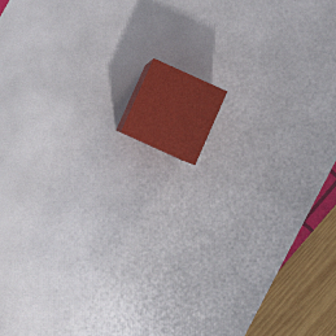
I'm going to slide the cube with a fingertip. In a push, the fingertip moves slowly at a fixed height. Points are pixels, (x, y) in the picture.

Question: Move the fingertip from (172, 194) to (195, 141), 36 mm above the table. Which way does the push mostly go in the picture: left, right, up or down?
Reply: up

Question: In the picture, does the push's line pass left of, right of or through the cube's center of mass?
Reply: Right of it

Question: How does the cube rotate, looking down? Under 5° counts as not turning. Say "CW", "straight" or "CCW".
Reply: CCW
